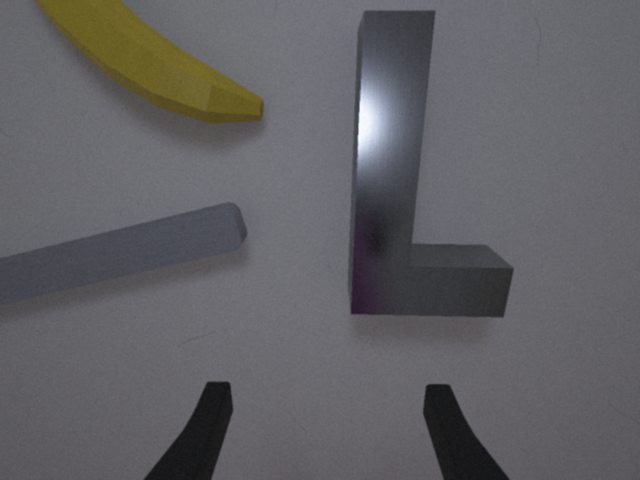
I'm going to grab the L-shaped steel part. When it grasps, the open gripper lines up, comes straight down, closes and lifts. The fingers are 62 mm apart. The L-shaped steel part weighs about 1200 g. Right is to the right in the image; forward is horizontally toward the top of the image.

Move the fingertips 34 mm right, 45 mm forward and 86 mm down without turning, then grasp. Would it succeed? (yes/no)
yes

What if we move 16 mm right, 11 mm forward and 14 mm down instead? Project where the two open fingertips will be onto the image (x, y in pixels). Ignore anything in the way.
[285, 341] and [463, 342]

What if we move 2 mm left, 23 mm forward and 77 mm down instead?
[263, 245] and [387, 245]
